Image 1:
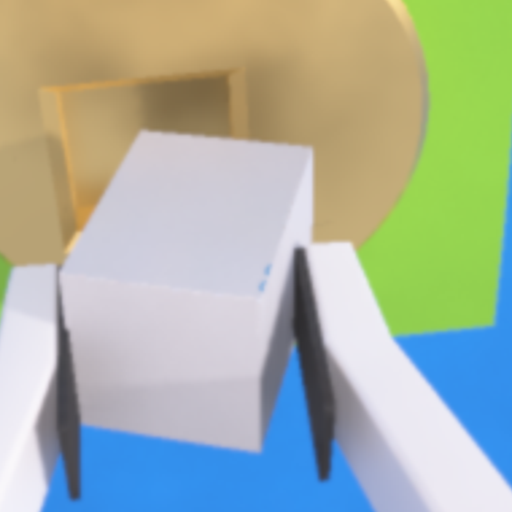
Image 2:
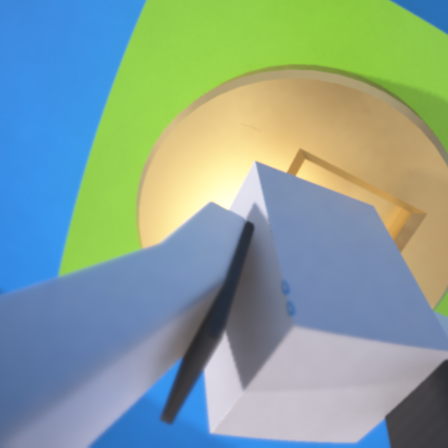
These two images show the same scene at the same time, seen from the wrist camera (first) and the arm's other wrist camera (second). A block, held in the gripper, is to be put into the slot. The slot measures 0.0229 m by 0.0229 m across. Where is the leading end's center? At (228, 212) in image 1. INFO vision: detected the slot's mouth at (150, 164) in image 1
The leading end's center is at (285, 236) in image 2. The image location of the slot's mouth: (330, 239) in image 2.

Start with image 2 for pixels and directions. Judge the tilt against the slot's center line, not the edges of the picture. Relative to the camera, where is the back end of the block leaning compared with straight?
Away from the camera

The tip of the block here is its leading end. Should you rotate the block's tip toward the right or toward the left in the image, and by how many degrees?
Toward the right, 15.8°

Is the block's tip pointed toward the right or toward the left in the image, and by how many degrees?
Toward the left, 15.8°

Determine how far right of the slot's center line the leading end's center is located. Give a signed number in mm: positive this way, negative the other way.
-8.1

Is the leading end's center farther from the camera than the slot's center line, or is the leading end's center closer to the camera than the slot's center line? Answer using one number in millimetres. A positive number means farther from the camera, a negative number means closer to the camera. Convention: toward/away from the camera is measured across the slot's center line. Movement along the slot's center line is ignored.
-5.3

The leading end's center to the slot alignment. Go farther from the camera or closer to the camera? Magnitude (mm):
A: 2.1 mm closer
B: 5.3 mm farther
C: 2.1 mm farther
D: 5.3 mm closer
B

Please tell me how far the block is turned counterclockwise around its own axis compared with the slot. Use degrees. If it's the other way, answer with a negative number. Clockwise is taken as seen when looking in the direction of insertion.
-1.6
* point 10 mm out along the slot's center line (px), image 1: (153, 207)
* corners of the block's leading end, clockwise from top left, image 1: (141, 130), (313, 147), (310, 290), (151, 270)
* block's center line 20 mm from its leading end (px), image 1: (188, 305)
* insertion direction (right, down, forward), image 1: [-0.02, -0.60, 0.80]
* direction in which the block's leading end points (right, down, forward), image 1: [0.30, -0.56, 0.77]
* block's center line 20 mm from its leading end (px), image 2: (311, 329)
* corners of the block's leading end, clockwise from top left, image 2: (254, 160), (373, 205), (309, 295), (198, 265)
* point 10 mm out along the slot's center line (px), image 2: (330, 267)
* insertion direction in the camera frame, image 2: [0.02, -0.34, 0.94]
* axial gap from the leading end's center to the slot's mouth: 10.2 mm
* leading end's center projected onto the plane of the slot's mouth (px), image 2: (290, 210)
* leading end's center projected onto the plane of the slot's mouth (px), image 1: (221, 168)
